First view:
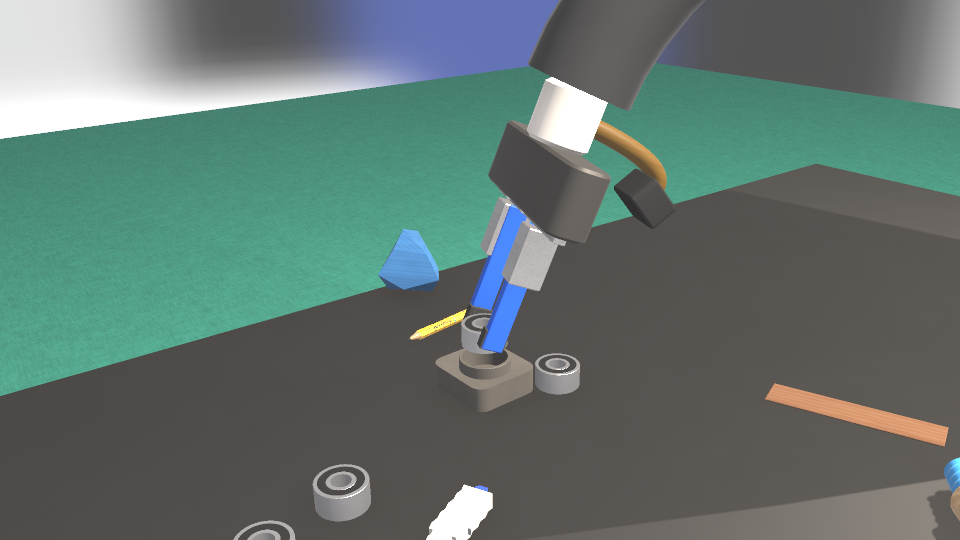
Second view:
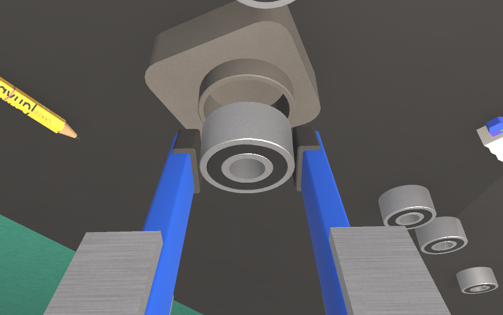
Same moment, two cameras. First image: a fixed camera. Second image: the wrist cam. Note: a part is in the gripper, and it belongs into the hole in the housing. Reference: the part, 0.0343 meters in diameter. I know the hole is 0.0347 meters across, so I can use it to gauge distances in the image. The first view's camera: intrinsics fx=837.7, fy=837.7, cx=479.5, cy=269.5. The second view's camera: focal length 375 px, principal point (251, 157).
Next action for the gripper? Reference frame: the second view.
It's lined up and straight, so slide it straight in.
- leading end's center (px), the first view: (484, 343)
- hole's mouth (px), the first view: (484, 356)
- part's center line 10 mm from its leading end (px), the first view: (484, 331)
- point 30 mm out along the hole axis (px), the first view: (484, 320)
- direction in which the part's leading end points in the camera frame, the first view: [0.02, 0.92, 0.38]
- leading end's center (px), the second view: (246, 133)
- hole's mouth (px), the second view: (246, 112)
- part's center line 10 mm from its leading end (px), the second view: (247, 154)
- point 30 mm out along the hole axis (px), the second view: (247, 174)
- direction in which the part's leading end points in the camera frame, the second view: [-0.01, -0.81, 0.59]
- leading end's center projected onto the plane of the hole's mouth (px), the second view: (246, 112)
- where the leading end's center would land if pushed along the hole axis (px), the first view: (484, 356)
